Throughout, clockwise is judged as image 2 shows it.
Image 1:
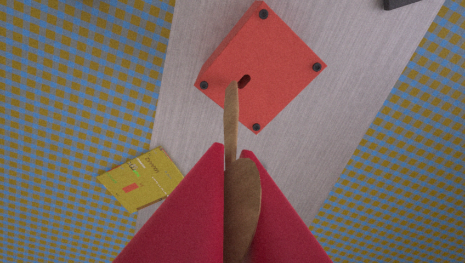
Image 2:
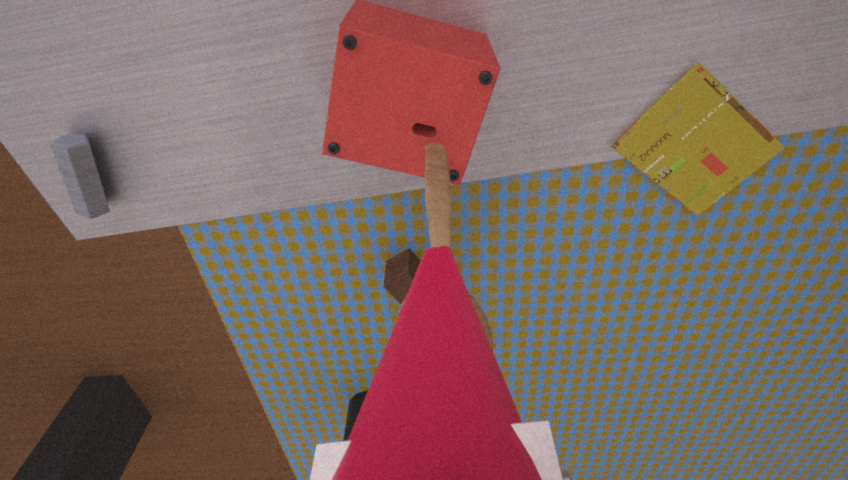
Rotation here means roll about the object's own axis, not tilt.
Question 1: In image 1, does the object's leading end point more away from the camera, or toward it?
Away
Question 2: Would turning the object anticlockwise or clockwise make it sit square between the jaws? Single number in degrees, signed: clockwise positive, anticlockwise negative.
-21
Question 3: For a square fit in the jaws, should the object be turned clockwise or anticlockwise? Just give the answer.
Anticlockwise
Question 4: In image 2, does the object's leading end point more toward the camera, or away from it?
Away
